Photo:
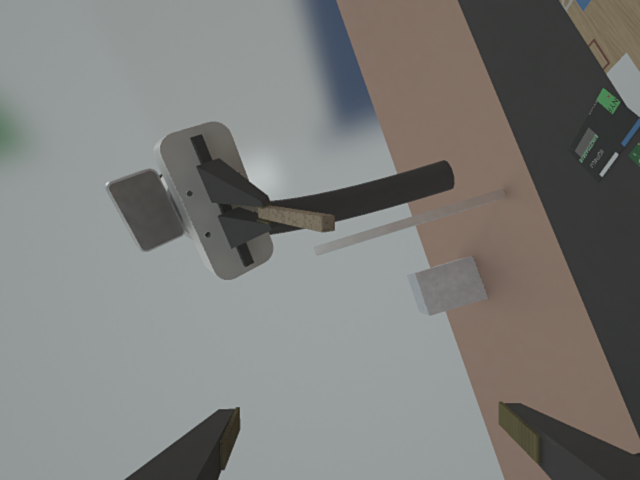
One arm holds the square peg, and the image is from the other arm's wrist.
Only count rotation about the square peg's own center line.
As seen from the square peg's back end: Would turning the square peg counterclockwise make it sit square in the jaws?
No
